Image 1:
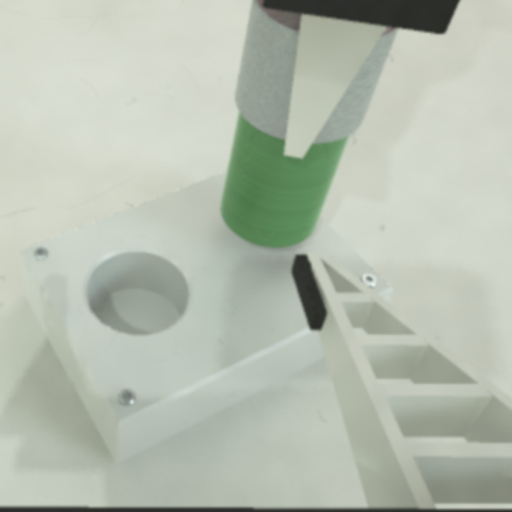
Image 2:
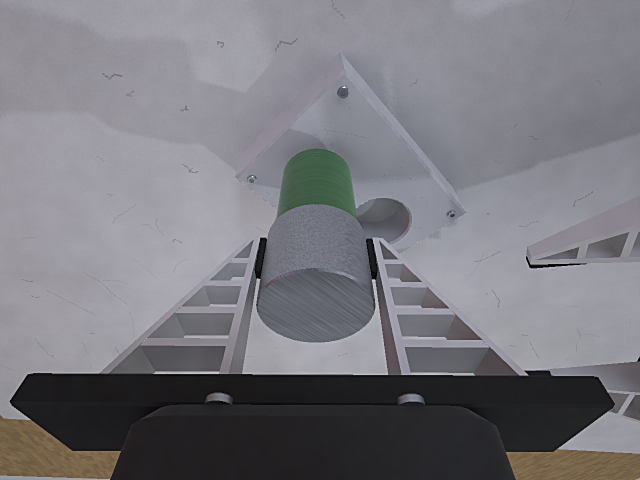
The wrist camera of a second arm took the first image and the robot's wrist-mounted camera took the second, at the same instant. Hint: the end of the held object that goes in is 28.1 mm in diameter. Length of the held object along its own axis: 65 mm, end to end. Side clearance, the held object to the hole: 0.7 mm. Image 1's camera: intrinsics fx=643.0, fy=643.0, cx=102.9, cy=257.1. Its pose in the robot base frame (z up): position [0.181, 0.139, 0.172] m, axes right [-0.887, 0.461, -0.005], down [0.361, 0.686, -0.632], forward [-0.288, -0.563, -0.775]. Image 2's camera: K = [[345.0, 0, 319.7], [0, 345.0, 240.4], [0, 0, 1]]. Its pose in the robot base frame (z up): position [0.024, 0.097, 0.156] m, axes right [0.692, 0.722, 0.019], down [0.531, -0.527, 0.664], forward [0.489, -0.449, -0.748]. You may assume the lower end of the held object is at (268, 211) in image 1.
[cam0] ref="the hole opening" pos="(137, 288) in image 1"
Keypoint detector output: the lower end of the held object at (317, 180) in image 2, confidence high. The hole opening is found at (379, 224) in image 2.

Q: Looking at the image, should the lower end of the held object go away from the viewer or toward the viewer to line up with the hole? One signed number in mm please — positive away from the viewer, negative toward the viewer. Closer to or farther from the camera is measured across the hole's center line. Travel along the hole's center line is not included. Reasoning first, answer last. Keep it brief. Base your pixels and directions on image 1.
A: Image 1: tip at (268, 211), hole at (137, 288)
Image 2: tip at (317, 180), hole at (379, 224)
Let g be the gap along the axis, d the offset away from image 1's camera, and s the offset to the right in image 1
s ≈ 32.8 mm
In image 1 it looks 25.0 mm out along the axis: 0.59 g + 0.79 d - 0.12 s = 25.0
In image 2 it looks -23.1 mm out along the axis: 0.64 g - 0.18 d - 0.74 s = -23.1
Solving: g = 10.0 mm, d = 29.1 mm
Answer: -29.1
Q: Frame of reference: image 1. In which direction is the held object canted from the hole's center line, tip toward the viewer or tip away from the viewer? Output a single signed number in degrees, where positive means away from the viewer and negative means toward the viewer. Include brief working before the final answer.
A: If it were straight, the held object would be seen about 45° from end-on
It's seen about 46° from end-on
Its tail end leans 46 - 45 = 1° away from the viewer, so its tip points toward the viewer
Answer: -1
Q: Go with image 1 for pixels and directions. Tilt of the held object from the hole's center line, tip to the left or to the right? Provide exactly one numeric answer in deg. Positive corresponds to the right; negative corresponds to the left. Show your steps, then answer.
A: Tip at (268, 211)
10 mm back along its center line: (275, 186)
If it were straight, that would be at (275, 186)
The difference has a component of 0.0 px to the right
At about 3.65 px/mm, that's 0.0 / 3.65 = 0.0 mm
Its tail end leans asin(0.0 / 10) = 0° that way
Answer: 0
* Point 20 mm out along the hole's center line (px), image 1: (140, 243)
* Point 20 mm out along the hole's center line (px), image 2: (386, 252)
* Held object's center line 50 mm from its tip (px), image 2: (316, 269)
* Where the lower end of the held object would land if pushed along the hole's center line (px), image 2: (316, 168)
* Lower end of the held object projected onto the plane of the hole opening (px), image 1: (262, 234)
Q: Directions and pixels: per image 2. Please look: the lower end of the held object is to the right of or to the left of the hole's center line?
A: Left
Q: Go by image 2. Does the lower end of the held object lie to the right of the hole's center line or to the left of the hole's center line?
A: Left
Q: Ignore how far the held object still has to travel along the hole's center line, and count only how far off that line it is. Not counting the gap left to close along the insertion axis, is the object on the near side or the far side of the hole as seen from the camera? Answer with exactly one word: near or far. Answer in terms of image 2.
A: near
